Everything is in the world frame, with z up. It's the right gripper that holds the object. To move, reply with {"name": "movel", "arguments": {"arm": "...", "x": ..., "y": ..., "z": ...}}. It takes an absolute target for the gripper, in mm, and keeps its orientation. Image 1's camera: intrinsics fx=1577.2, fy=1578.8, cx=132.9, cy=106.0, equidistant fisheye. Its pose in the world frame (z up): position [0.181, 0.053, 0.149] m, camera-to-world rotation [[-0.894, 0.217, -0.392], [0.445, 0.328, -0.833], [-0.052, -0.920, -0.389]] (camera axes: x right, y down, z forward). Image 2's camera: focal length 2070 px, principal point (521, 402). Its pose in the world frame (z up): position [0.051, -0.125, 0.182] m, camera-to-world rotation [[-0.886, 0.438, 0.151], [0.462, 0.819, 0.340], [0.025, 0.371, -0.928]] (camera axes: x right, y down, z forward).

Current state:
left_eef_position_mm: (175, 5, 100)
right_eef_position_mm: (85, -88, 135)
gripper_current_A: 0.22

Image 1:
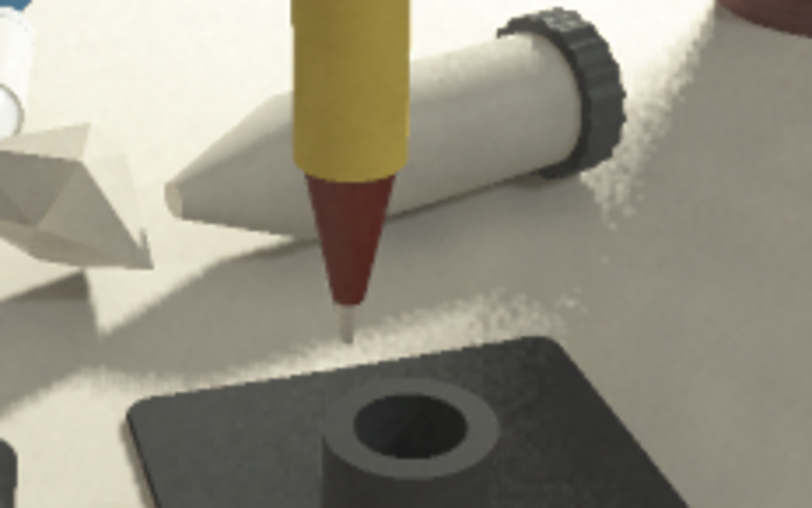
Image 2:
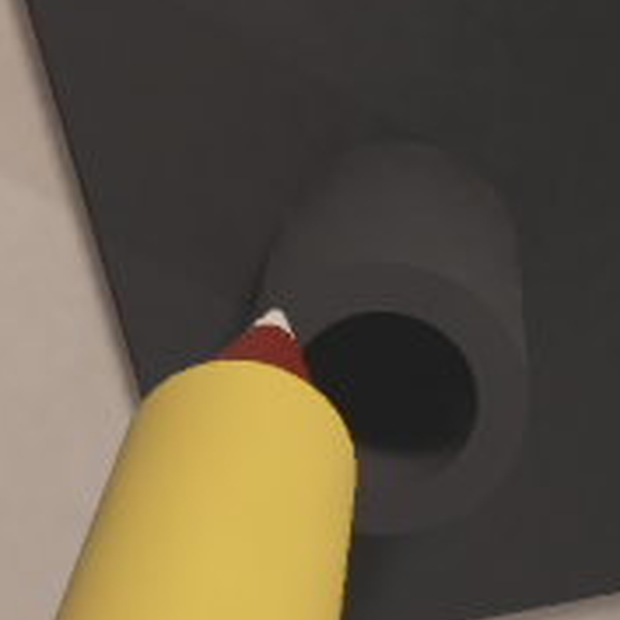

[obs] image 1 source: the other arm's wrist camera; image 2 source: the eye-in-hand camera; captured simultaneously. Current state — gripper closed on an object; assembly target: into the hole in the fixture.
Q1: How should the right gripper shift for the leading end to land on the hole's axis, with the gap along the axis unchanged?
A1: {"name": "movel", "arguments": {"arm": "right", "x": 83, "y": -77, "z": 135}}
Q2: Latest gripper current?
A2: 0.22 A
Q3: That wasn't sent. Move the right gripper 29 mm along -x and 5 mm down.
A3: {"name": "movel", "arguments": {"arm": "right", "x": 56, "y": -88, "z": 130}}
